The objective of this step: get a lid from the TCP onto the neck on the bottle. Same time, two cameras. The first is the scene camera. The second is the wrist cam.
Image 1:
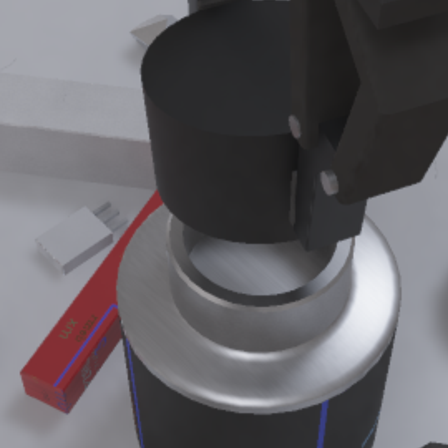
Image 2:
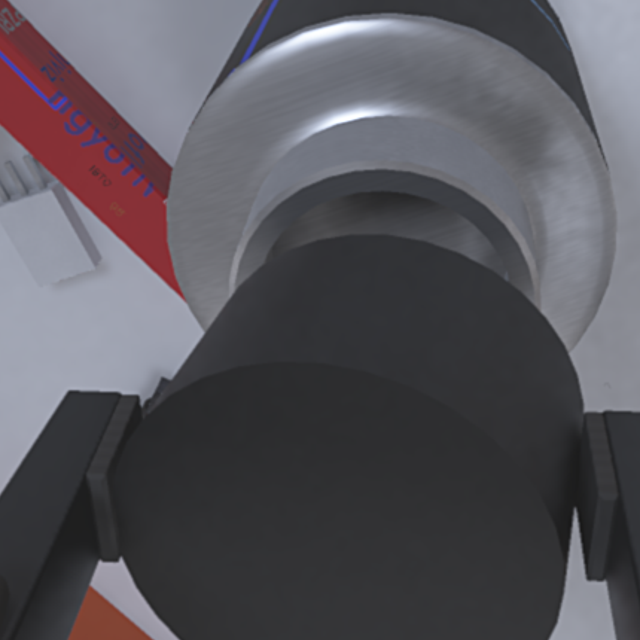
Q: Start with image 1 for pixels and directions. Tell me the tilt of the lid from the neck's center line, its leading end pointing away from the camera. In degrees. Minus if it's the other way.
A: -9
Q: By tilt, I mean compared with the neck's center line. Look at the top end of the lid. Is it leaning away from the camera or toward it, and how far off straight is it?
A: Away from the camera, 9 degrees
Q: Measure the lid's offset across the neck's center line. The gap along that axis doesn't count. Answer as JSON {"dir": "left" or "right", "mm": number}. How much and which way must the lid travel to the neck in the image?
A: {"dir": "left", "mm": 0.8}
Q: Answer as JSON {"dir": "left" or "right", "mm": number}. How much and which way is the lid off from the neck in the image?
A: {"dir": "right", "mm": 0.8}
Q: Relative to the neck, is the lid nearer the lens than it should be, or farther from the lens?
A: Nearer
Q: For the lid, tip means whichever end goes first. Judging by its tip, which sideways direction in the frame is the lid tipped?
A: Right
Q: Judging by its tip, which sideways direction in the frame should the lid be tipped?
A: Left
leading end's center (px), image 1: x=265, y=168
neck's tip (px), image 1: x=260, y=231
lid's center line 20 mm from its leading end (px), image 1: x=261, y=102
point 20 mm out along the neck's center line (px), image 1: x=261, y=181
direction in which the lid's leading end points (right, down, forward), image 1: [0.04, 0.74, 0.67]
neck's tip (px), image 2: x=384, y=310
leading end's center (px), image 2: x=390, y=409
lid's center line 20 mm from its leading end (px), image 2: x=355, y=499
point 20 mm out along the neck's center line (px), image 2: x=377, y=379
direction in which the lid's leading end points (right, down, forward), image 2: [0.20, -0.52, 0.83]
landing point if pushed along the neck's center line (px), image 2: x=398, y=311
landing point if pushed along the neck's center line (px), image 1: x=263, y=237
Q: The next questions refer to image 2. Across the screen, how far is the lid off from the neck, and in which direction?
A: 2.2 mm to the right
